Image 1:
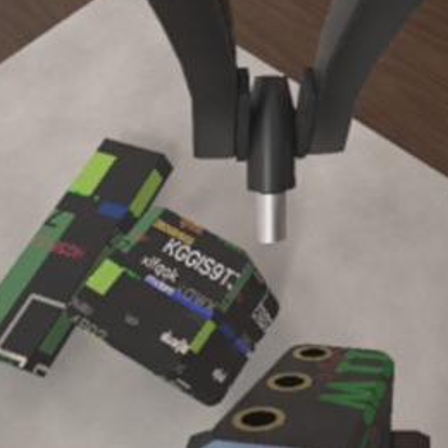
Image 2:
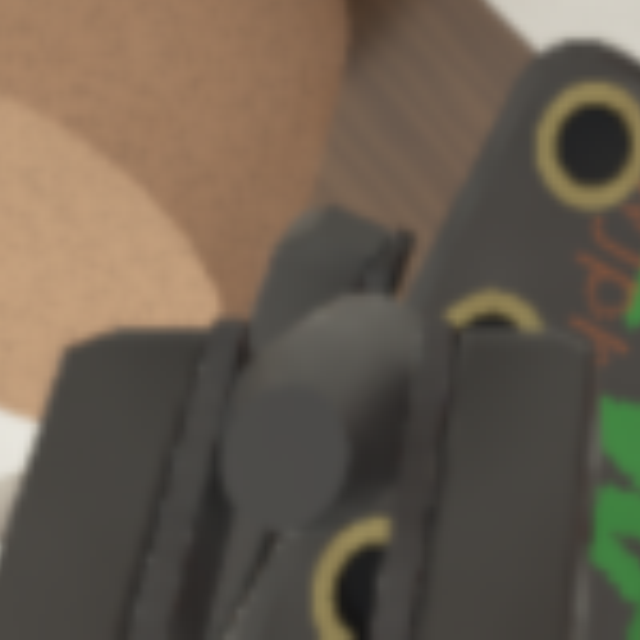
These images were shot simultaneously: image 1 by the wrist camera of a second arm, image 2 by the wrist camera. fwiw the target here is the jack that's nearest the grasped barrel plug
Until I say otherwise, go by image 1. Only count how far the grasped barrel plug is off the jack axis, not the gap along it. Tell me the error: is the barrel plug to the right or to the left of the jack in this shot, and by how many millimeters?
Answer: To the left, 5.2 millimeters
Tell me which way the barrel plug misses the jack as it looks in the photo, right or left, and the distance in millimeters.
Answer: Left, 5.2 millimeters
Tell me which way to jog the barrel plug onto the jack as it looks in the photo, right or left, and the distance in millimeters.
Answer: Right, 5.2 millimeters
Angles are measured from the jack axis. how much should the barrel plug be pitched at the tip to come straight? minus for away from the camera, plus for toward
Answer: +6°
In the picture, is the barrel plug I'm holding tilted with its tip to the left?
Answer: No
